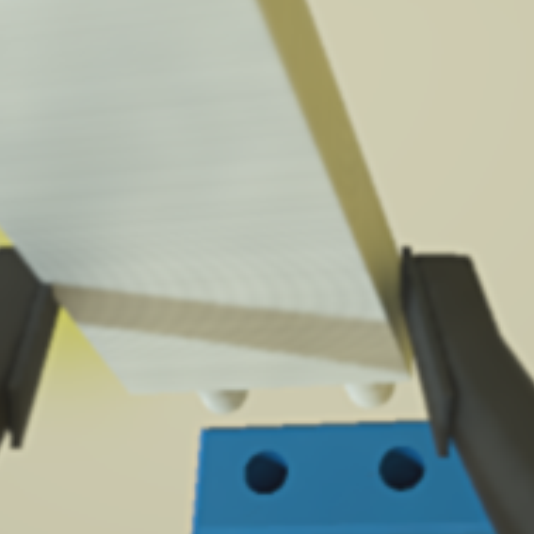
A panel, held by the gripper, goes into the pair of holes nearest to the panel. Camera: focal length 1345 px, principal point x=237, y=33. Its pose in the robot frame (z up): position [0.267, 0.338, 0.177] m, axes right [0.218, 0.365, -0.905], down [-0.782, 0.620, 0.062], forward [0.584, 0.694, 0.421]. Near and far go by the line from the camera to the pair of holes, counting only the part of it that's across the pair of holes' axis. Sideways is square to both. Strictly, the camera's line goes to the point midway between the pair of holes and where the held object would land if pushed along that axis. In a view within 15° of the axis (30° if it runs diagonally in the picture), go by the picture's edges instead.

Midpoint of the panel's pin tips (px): x=298, y=391
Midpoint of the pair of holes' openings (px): x=333, y=470
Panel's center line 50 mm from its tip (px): x=164, y=152
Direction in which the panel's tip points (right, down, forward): [0.27, 0.62, 0.74]
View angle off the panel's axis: 28°
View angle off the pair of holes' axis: 24°
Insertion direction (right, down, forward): [0.24, 0.62, 0.74]
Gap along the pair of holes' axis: 19.2 mm
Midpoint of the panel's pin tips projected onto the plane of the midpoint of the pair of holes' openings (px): x=330, y=455
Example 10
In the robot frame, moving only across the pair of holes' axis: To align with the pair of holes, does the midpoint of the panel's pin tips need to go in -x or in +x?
-x
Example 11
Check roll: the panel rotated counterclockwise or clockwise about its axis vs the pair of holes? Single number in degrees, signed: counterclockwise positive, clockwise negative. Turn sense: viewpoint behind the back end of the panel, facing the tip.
-1
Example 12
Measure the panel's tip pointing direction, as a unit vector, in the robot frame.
[0.00, 0.99, 0.10]
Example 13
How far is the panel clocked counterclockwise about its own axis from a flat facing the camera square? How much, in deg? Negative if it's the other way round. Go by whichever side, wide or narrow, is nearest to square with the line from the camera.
-30
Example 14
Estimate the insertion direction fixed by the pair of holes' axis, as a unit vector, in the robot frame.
[0.00, 0.99, 0.13]
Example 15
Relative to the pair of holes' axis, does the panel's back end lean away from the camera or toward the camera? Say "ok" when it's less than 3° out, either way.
ok
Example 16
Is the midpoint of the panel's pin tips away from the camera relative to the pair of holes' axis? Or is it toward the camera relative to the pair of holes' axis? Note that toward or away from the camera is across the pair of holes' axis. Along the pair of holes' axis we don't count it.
Away
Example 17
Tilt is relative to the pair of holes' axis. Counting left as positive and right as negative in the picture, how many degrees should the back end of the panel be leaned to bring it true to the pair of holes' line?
-2°
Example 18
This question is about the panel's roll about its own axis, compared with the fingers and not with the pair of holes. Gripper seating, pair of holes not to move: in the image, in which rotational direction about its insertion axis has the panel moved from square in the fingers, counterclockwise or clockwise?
Clockwise
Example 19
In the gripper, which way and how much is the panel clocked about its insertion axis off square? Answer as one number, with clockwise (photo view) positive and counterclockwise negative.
4°
